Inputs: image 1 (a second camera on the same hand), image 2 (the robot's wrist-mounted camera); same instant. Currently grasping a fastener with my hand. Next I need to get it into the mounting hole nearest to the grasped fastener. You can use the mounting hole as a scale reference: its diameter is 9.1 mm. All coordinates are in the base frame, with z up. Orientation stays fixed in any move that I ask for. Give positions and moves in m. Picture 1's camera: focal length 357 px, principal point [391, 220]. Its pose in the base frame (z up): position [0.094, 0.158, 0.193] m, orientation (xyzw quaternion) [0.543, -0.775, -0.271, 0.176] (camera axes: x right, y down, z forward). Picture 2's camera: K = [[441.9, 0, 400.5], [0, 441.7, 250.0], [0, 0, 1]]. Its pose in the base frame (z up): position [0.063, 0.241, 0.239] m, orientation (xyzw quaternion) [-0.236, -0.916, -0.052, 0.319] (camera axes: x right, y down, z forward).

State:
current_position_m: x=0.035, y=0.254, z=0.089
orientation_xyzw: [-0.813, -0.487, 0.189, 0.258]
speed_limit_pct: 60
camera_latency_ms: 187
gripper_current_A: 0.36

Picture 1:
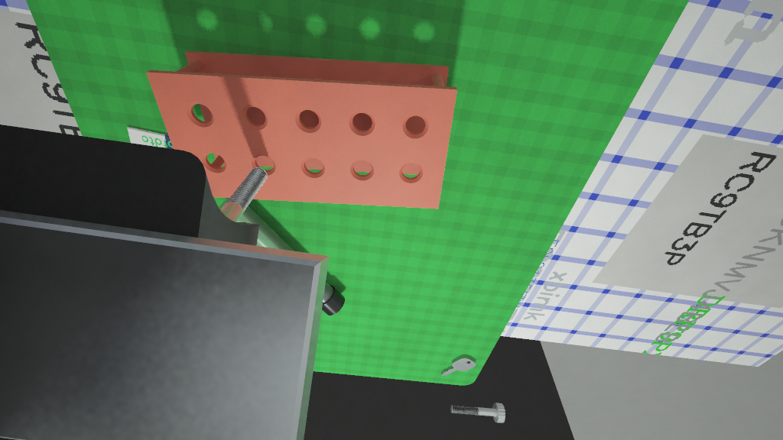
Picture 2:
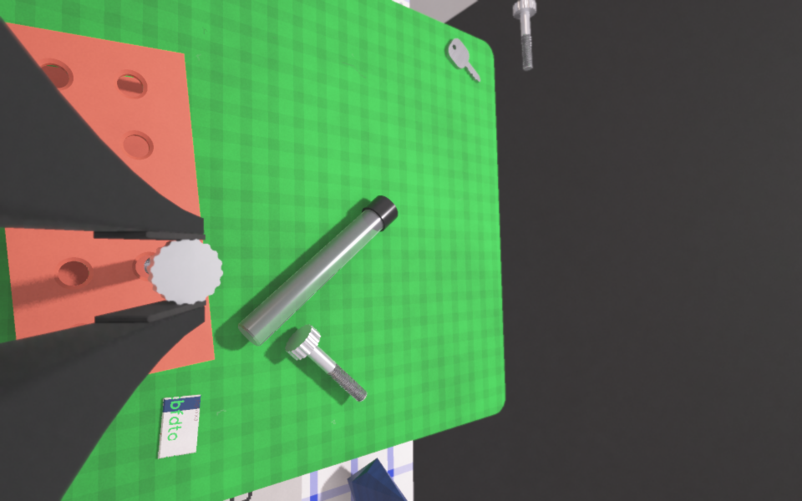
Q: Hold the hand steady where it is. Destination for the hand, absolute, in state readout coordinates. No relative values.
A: x=0.035, y=0.254, z=0.089
